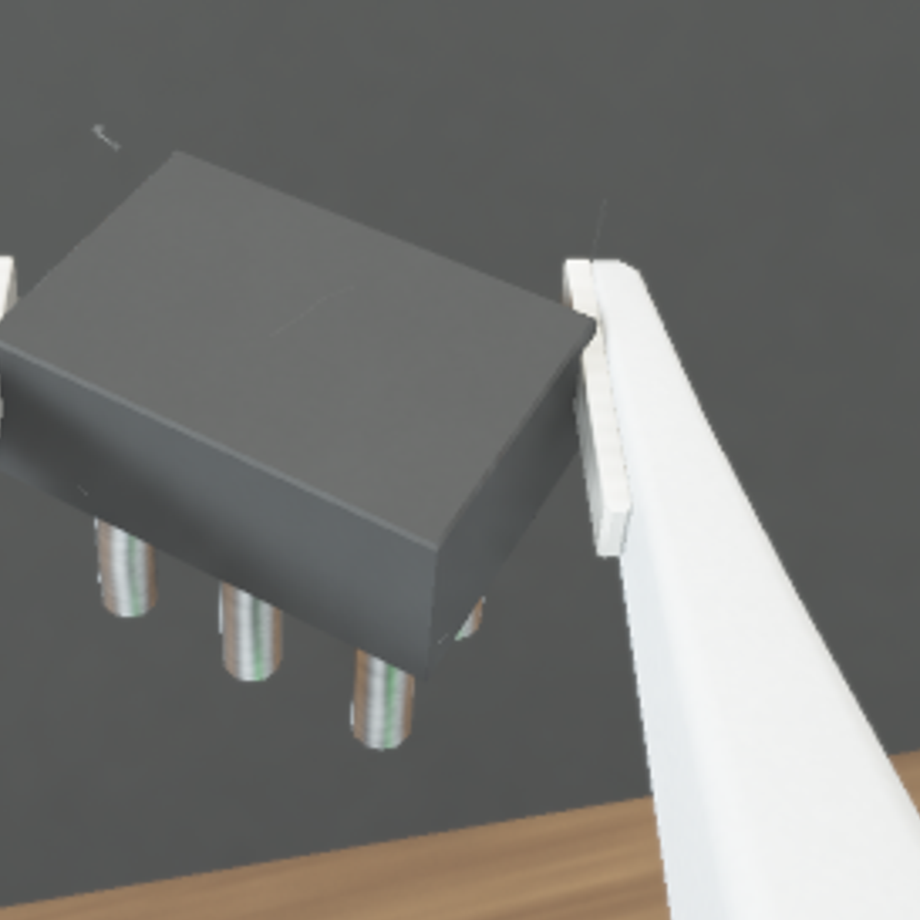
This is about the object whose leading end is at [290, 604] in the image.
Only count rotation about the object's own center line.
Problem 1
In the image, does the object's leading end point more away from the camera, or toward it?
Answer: Away

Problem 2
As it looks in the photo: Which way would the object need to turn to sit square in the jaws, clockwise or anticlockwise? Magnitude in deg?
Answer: 31° anticlockwise

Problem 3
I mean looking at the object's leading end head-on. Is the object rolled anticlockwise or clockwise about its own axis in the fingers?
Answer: Anticlockwise
